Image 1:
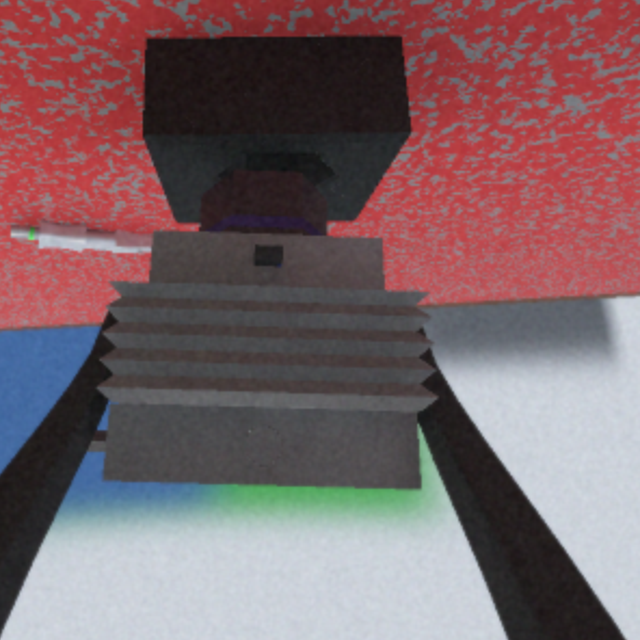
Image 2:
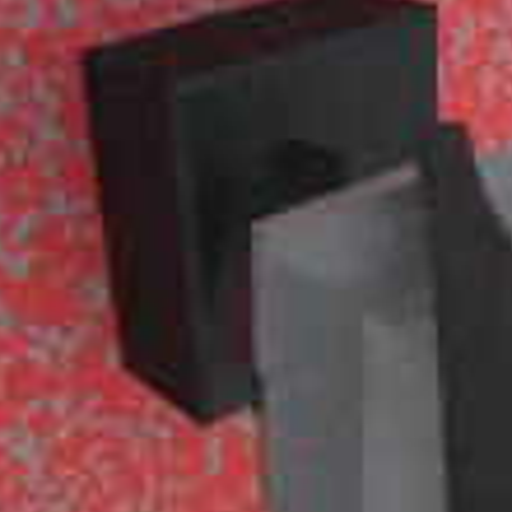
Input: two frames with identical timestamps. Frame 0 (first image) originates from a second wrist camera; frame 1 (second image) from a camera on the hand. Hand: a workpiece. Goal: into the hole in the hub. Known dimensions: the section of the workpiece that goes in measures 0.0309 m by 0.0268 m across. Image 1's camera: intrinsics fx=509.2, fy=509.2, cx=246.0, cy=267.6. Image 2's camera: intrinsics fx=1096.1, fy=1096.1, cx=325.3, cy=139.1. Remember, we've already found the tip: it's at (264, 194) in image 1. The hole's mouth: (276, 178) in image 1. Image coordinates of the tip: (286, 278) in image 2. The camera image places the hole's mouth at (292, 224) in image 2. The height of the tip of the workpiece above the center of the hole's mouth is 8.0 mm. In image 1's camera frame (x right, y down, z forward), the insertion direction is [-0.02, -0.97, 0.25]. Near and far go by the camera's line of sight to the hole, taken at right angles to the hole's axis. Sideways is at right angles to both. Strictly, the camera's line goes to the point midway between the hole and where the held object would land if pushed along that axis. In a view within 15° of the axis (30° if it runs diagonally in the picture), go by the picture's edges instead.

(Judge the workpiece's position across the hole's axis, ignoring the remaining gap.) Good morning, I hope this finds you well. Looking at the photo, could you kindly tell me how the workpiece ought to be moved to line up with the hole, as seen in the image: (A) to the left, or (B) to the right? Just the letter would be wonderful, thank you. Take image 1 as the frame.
B
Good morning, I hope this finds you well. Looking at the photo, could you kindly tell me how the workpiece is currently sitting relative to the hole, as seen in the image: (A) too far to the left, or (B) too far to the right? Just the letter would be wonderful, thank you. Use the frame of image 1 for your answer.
A
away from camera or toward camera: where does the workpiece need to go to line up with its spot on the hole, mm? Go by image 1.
away from camera, 8.3 mm
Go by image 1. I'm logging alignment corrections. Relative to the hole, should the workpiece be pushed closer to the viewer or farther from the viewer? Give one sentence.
It should be pushed farther from the viewer.
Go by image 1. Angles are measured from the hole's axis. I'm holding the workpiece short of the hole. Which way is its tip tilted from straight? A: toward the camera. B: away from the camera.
B
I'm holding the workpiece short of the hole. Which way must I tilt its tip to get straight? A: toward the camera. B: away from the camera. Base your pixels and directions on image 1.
A
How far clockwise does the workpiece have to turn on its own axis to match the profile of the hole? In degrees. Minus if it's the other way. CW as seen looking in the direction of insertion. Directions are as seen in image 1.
-1
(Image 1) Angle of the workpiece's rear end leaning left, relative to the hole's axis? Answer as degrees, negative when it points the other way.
+3
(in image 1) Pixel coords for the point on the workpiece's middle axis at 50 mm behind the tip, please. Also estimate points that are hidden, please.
(260, 405)
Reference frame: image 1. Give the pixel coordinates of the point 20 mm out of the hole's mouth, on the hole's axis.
(278, 250)
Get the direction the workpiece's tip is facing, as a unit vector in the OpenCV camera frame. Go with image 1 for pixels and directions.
[0.03, -0.96, 0.28]
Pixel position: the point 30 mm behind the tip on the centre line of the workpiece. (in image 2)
(419, 364)
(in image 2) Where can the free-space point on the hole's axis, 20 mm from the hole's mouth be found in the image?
(375, 265)
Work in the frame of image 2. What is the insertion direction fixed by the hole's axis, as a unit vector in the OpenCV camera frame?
[-0.66, -0.26, 0.70]
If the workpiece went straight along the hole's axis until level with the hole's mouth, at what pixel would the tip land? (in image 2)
(255, 261)
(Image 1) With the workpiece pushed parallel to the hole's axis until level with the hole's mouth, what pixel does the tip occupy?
(263, 164)
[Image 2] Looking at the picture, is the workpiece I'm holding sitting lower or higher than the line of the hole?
lower
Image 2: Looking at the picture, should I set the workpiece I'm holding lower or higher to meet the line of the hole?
higher
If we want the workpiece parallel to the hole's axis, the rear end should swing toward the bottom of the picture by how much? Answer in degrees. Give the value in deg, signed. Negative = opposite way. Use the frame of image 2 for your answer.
-3
